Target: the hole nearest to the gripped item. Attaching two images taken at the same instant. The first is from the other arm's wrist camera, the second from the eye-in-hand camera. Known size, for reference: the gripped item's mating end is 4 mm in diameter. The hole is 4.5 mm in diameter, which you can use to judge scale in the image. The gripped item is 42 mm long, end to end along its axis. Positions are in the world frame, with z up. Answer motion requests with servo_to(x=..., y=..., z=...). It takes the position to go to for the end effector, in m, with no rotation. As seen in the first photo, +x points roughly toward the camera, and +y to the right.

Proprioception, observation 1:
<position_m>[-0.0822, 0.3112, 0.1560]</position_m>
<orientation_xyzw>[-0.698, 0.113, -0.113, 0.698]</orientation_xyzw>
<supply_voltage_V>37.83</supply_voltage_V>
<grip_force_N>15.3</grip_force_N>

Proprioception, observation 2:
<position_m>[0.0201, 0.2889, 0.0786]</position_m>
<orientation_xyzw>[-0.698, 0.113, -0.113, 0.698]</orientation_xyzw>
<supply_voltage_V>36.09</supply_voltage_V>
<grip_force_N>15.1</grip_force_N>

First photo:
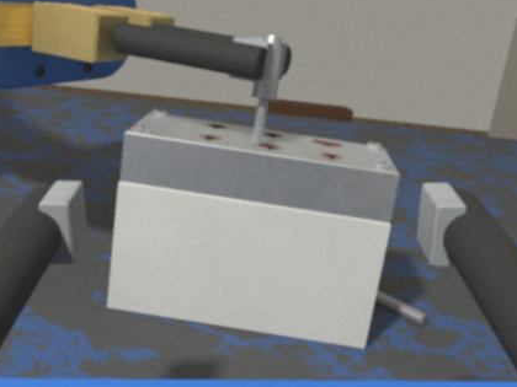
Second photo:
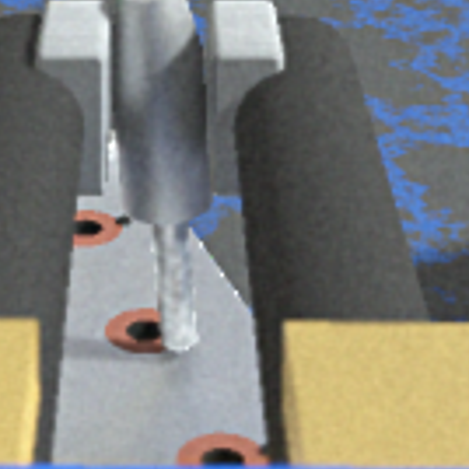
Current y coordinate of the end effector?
0.2889
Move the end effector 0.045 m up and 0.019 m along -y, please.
servo_to(x=0.0201, y=0.2699, z=0.1236)
